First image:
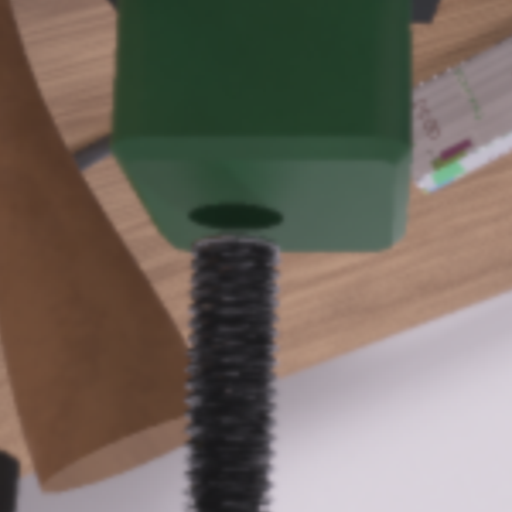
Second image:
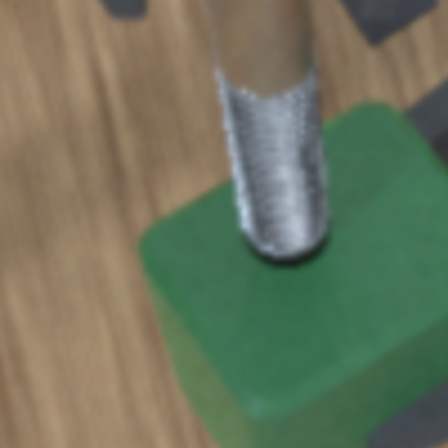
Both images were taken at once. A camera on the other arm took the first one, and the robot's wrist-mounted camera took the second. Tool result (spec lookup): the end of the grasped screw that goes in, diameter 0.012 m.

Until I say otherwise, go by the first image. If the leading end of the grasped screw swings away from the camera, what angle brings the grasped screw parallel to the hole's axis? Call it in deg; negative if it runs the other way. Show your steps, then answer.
If it were straight, the grasped screw would be seen about 75° from end-on
It's seen about 75° from end-on
Its back end leans 75 - 75 = 0°
Answer: 0
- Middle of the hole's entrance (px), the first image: (235,217)
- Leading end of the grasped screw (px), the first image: (236,245)
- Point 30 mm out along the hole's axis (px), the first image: (229,448)
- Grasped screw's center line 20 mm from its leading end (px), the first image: (231,398)
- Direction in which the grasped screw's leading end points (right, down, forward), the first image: [0.00, -0.97, 0.25]
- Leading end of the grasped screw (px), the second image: (286,217)
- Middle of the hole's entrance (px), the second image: (287,229)
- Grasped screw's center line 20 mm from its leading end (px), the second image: (276,144)
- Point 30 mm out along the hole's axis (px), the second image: (274,117)
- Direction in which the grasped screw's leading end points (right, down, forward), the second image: [-0.01, 0.41, 0.91]
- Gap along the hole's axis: 3.7 mm
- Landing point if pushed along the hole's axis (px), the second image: (287,230)
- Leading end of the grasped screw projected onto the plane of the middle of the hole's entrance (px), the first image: (237,217)
